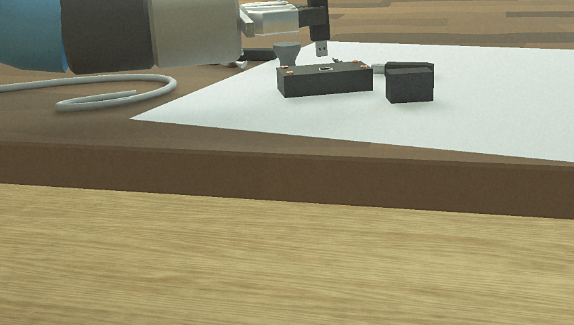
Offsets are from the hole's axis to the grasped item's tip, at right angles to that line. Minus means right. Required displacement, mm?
-2.6 mm
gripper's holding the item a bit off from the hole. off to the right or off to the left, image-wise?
to the left
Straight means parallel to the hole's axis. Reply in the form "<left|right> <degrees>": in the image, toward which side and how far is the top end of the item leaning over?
left 3
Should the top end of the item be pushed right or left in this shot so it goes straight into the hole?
Right.
